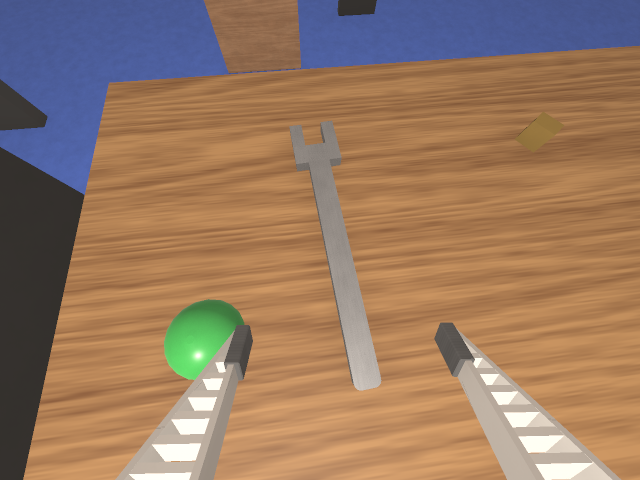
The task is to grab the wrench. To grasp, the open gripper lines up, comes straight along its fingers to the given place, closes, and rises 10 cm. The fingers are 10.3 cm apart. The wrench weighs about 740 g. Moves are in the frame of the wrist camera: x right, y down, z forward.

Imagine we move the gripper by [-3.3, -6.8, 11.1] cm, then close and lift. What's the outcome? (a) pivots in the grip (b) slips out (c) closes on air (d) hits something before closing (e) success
e

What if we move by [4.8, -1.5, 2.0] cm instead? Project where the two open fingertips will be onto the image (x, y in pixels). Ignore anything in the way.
[335, 297] and [495, 296]

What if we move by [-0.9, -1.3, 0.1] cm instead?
[237, 308] and [420, 306]

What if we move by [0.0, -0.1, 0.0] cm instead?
[251, 330] and [436, 328]

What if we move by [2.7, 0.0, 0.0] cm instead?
[300, 333] and [484, 330]
